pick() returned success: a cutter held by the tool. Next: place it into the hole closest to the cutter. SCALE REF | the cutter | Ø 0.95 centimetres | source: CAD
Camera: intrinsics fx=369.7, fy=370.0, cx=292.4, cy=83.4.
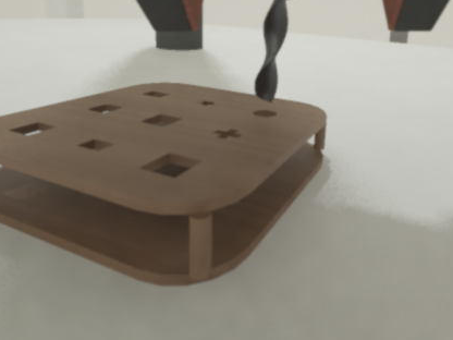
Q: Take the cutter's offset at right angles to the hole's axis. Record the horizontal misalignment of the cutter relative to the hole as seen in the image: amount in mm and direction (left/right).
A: 0.7 mm left

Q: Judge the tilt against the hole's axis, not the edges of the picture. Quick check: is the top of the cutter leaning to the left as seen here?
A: No.

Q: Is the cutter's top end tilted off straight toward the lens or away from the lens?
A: Toward the lens, 12 degrees.

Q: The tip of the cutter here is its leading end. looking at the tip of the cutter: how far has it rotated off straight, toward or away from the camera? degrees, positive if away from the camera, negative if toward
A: +12°

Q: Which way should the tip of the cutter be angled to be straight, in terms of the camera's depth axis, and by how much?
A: Toward the camera, 12°
